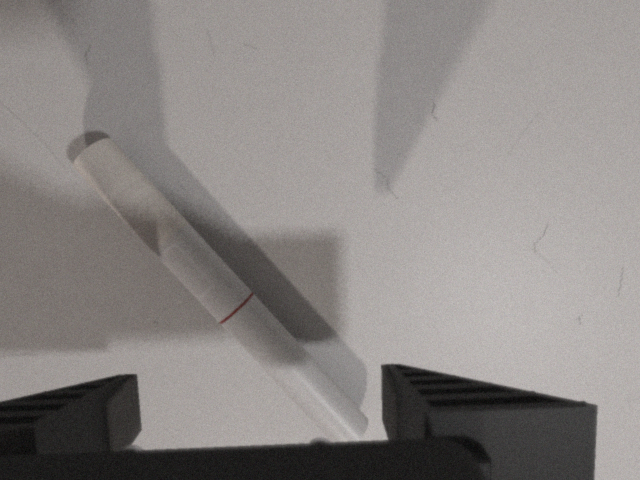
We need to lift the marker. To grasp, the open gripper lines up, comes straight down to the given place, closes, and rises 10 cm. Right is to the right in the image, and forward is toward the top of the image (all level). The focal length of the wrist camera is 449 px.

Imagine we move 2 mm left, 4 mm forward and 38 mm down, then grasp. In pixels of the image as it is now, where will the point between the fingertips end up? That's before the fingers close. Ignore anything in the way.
[266, 342]

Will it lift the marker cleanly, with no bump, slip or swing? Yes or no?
Yes

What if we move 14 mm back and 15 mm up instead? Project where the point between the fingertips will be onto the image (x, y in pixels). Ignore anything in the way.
[255, 470]

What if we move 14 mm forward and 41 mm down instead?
[272, 313]
